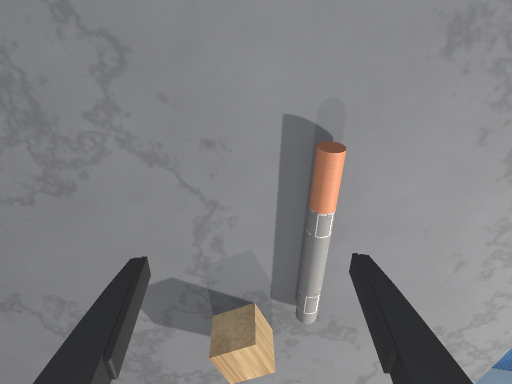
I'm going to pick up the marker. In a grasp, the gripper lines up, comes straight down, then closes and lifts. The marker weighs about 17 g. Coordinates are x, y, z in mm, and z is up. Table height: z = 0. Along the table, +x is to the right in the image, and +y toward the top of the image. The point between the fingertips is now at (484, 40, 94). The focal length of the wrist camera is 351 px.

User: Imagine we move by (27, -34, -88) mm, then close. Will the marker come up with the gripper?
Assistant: Yes

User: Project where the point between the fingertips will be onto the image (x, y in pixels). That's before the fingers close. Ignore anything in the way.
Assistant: (293, 204)

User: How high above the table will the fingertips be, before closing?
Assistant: 7 mm
